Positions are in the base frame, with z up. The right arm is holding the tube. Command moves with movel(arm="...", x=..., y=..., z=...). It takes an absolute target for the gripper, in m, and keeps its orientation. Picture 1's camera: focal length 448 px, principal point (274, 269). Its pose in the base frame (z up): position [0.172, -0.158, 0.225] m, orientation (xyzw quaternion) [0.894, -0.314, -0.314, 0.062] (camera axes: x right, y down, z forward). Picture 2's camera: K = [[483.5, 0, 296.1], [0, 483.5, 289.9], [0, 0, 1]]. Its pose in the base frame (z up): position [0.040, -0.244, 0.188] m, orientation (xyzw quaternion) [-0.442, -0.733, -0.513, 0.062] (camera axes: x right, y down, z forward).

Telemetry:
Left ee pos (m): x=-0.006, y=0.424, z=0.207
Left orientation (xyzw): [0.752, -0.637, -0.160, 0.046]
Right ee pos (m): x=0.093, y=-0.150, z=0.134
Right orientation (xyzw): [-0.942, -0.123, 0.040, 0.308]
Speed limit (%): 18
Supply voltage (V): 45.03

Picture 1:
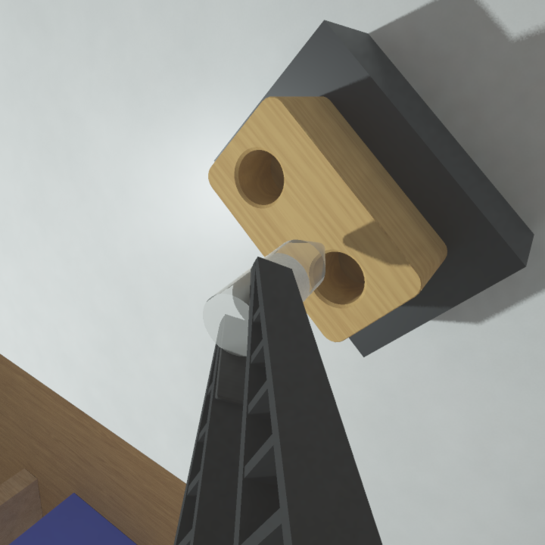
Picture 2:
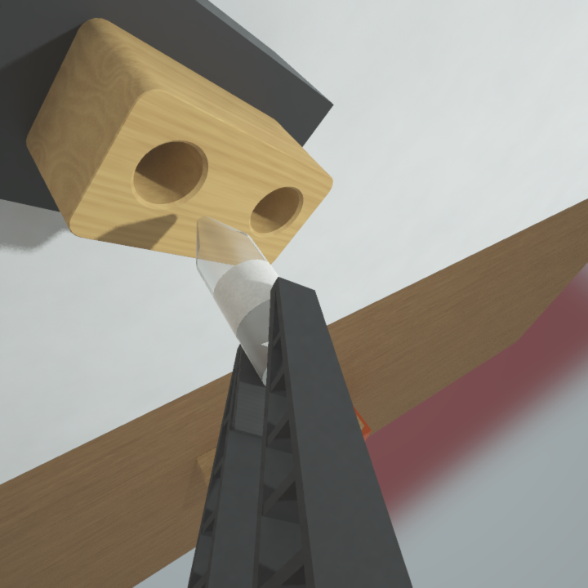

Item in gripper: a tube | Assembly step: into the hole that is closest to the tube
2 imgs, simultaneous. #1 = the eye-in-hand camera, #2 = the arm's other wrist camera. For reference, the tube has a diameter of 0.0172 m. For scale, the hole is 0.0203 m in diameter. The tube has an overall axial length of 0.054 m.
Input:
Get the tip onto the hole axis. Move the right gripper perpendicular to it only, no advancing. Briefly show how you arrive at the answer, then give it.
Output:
Now at x=0.093, y=-0.150, z=0.134
Move by x=-0.007, y=-0.012, z=0.000
x: 0.093 - 0.007 = 0.086
y: -0.150 - 0.012 = -0.162
z: 0.134 + 0.000 = 0.134
Final answer: movel(arm="right", x=0.086, y=-0.162, z=0.134)
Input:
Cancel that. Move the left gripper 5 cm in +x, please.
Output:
movel(arm="left", x=0.044, y=0.424, z=0.207)
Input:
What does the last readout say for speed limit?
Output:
18%
